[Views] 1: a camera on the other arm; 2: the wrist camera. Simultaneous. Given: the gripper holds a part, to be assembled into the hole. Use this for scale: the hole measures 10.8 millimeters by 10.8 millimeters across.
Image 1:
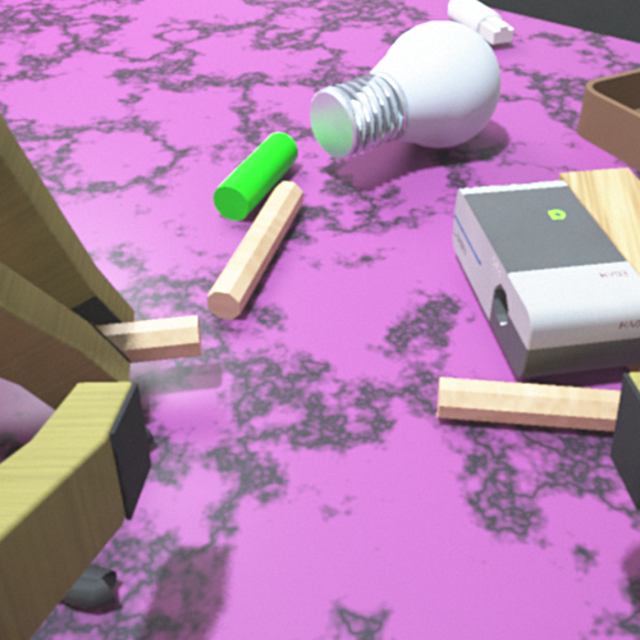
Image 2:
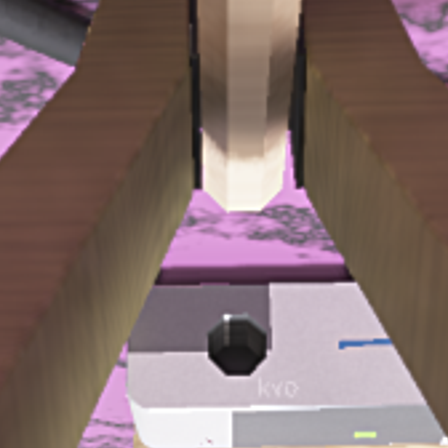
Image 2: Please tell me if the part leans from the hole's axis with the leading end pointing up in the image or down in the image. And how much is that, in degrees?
0°
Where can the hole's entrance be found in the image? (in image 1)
[501, 304]
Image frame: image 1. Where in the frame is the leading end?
[199, 335]
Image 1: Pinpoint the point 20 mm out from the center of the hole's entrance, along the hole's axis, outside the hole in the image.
[428, 312]
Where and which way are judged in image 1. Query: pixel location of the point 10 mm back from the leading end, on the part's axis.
[159, 340]
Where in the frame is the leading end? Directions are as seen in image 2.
[242, 173]
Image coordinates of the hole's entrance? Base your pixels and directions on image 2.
[237, 344]
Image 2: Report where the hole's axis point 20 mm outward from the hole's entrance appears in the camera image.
[238, 312]
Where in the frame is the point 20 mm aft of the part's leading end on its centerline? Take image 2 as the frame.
[244, 104]
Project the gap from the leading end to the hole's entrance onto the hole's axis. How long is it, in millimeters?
79.4 mm
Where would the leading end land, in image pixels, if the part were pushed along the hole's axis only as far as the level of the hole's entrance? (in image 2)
[237, 343]
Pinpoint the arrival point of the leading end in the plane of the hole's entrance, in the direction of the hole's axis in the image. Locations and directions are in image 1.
[501, 304]
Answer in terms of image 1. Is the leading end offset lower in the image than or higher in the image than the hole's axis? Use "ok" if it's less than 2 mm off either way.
ok
